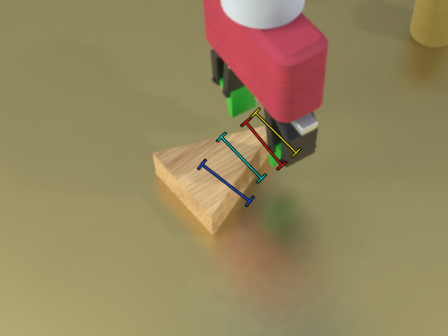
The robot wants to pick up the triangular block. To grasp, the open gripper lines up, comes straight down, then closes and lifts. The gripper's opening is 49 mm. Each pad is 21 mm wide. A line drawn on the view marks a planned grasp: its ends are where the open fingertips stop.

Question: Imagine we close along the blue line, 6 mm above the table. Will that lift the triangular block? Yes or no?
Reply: No
